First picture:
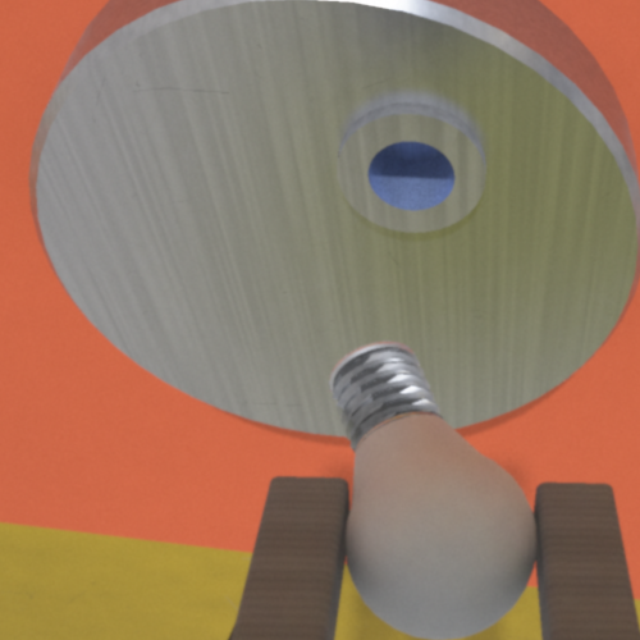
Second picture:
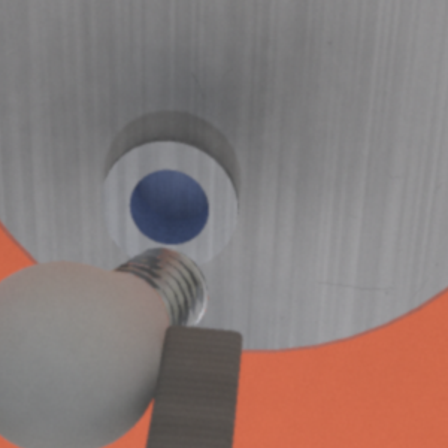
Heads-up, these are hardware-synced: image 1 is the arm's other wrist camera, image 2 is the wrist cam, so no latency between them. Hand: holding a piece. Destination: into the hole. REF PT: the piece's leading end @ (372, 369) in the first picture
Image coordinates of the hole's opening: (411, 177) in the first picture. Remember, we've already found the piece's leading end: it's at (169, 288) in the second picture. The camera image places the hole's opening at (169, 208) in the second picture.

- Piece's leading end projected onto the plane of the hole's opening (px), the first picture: (387, 187)

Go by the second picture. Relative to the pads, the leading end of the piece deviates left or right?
Right

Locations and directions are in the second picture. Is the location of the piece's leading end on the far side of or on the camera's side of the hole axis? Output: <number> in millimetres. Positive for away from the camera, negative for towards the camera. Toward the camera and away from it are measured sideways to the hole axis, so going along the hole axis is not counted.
-2.8

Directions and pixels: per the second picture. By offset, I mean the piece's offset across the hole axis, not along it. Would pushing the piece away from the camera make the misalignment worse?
No

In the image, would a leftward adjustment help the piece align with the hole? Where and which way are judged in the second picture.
Yes

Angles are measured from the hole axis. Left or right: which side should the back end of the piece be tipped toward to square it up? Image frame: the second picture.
Right

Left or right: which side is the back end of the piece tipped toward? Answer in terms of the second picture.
Left
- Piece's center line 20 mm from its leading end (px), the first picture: (424, 500)
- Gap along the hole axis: 35.3 mm
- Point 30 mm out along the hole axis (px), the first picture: (401, 328)
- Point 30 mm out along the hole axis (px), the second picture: (146, 284)
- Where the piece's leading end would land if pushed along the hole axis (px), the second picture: (192, 198)
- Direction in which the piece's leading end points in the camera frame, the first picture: [-0.37, -0.78, 0.50]
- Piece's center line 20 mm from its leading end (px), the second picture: (90, 341)
